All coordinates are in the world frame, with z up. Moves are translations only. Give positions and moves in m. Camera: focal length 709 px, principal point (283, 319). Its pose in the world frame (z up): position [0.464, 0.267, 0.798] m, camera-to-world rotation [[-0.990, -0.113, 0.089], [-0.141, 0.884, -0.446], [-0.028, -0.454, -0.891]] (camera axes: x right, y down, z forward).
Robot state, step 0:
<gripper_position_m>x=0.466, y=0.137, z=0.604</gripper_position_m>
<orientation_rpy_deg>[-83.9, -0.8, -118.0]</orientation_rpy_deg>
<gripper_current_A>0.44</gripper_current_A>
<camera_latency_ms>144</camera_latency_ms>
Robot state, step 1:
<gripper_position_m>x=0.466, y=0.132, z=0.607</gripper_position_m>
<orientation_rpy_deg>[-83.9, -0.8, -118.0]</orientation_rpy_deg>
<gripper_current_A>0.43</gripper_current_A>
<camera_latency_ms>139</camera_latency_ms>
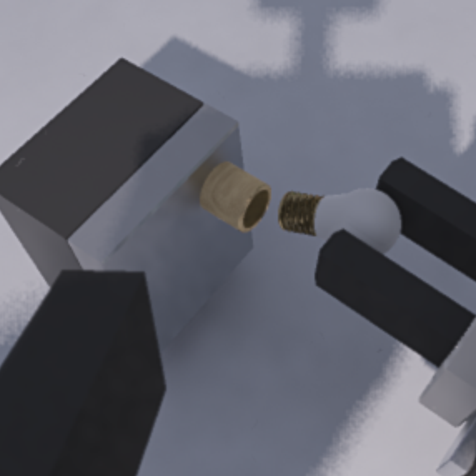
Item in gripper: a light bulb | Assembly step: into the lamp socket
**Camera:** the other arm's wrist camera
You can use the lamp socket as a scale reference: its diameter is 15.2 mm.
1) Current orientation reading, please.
[-83.9, -0.8, -118.0]
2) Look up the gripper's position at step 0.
x=0.466, y=0.137, z=0.604
